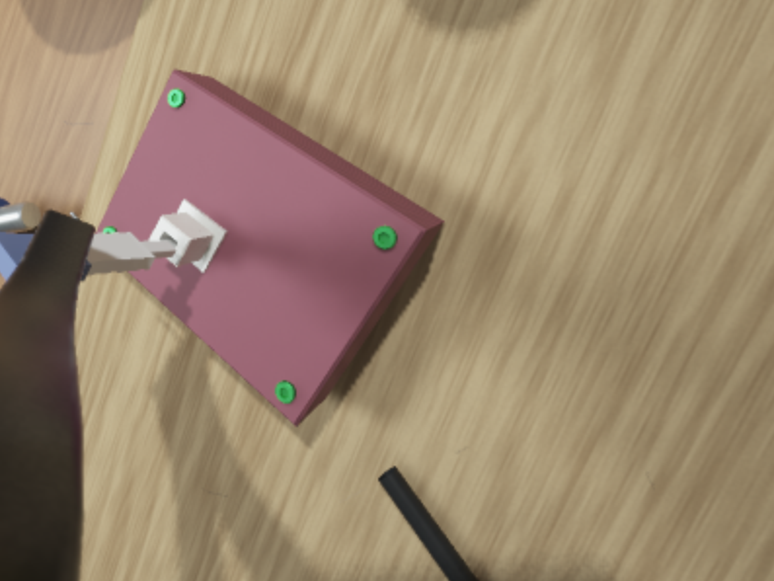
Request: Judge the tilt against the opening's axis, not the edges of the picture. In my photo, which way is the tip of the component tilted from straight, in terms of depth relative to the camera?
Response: Toward the camera
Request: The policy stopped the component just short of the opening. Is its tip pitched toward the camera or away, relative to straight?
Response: Its tip is pitched toward the camera.
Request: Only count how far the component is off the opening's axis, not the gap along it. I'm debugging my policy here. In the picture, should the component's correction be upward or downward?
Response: Upward
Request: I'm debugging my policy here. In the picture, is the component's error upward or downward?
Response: Downward
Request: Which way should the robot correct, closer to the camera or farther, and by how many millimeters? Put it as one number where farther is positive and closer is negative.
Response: +1 mm
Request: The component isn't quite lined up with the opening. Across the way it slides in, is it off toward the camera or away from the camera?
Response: toward
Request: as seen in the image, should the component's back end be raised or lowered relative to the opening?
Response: it should be lowered.
